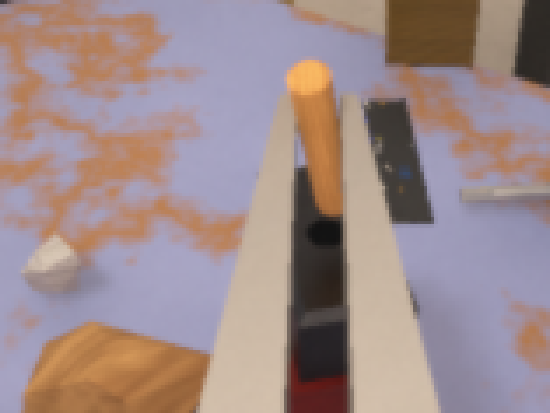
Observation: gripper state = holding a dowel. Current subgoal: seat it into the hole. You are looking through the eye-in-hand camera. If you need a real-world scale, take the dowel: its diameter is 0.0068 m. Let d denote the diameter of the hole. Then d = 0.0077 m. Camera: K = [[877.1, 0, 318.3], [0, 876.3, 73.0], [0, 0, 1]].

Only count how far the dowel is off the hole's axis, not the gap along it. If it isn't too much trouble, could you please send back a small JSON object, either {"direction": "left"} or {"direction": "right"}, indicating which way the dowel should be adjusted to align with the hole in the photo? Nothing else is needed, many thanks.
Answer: {"direction": "left"}
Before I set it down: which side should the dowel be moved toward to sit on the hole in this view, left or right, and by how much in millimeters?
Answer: Left, 1.5 millimeters
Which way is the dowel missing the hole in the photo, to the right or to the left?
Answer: It's missing it to the right.
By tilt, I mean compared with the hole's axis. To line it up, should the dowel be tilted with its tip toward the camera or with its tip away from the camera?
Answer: Tilt it 16° with its tip toward the camera.
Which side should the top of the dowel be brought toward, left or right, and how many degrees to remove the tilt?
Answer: Right, 7°
